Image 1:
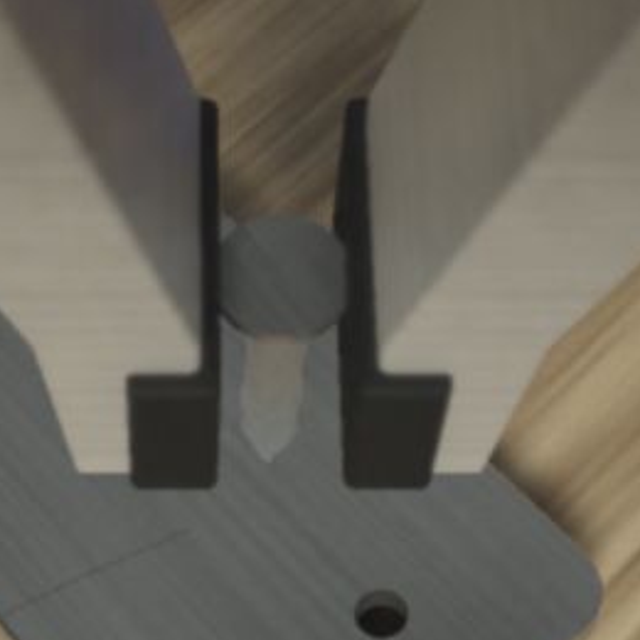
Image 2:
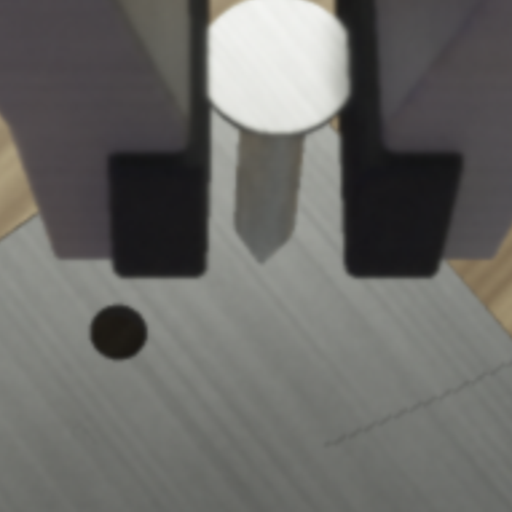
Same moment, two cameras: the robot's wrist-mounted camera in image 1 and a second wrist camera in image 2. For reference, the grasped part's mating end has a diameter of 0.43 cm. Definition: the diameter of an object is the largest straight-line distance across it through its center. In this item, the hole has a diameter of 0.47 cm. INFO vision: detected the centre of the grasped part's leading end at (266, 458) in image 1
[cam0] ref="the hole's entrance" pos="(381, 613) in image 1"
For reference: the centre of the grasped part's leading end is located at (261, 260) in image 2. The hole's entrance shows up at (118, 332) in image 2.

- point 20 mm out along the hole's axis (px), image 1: (379, 498)
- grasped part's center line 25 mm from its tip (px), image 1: (279, 302)
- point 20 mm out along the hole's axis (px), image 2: (136, 251)
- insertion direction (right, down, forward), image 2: [-0.08, 0.39, 0.92]
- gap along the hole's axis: 24 mm
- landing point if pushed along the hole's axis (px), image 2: (225, 356)
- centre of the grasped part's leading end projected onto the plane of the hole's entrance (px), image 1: (280, 598)
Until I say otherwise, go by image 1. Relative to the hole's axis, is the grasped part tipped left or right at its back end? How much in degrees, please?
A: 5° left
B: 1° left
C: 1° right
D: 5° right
D
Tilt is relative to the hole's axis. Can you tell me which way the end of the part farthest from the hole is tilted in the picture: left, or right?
Right
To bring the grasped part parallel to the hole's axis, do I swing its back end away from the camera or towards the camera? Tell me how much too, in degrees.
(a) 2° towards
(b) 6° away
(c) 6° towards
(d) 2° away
b
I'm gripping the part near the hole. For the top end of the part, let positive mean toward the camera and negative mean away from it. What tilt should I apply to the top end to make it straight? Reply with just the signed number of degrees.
-6
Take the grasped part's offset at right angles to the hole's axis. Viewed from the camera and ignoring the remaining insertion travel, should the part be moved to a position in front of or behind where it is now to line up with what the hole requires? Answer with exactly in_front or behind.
in_front
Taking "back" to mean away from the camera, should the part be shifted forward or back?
forward
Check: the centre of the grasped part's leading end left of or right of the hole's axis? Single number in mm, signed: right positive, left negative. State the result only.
-9
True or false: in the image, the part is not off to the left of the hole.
False
